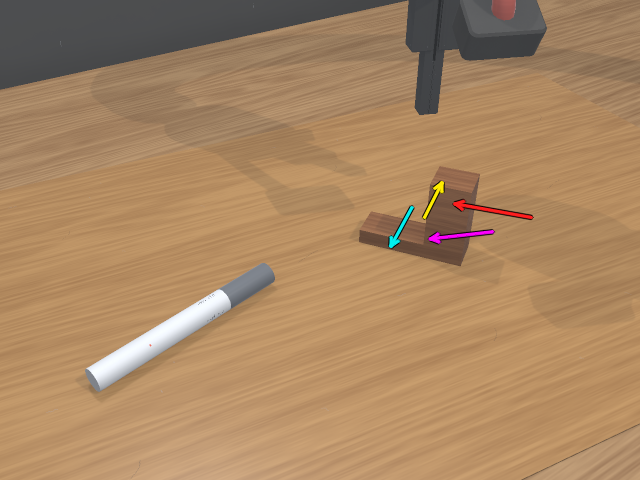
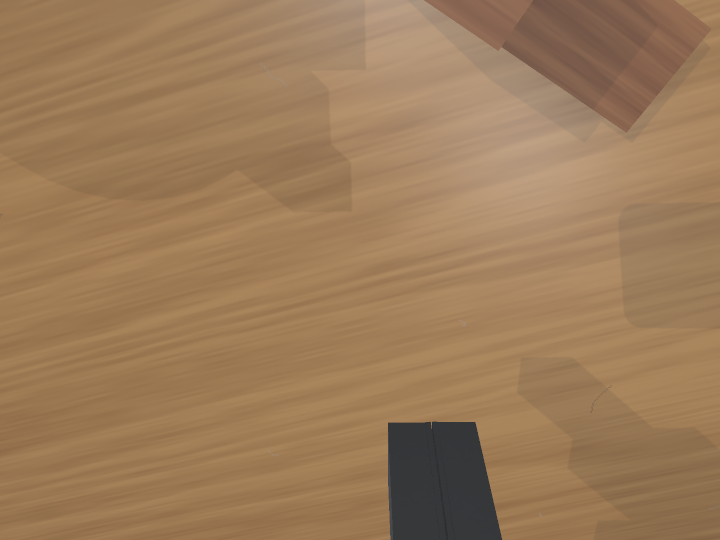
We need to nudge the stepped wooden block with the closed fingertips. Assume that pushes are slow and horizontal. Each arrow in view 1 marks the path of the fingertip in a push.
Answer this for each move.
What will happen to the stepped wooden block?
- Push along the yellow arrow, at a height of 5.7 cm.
It starts to tip over.
